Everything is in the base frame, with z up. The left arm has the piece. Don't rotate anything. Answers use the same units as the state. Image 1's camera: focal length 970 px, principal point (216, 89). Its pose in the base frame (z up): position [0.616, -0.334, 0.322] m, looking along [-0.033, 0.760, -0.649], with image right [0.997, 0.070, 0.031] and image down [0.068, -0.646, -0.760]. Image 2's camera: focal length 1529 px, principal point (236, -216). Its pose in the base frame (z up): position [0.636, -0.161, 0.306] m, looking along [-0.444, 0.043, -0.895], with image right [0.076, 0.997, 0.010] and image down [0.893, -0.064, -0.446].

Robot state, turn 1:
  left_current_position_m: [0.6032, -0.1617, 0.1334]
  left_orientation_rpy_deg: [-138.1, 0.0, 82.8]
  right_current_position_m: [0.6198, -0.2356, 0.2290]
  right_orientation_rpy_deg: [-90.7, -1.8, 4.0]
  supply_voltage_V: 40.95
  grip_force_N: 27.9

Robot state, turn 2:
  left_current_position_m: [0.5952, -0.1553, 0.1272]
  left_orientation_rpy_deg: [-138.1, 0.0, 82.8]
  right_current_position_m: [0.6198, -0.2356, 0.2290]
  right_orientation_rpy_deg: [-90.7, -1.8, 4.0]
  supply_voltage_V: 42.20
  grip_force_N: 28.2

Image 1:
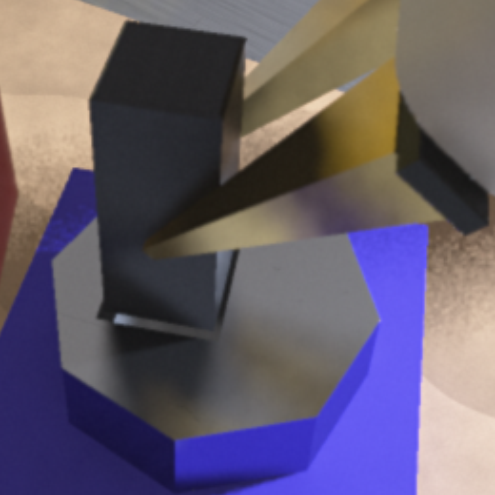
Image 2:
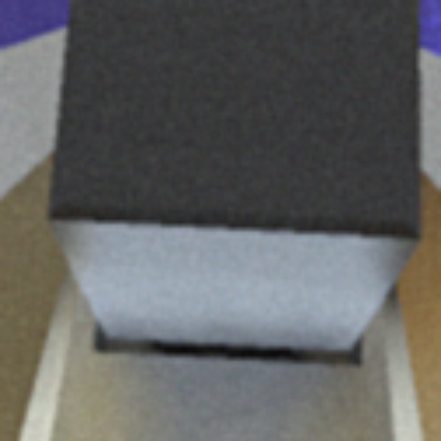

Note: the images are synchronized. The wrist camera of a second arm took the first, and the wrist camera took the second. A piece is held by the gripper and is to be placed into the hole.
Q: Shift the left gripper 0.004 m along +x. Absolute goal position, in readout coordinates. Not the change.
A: [0.5992, -0.1553, 0.1272]
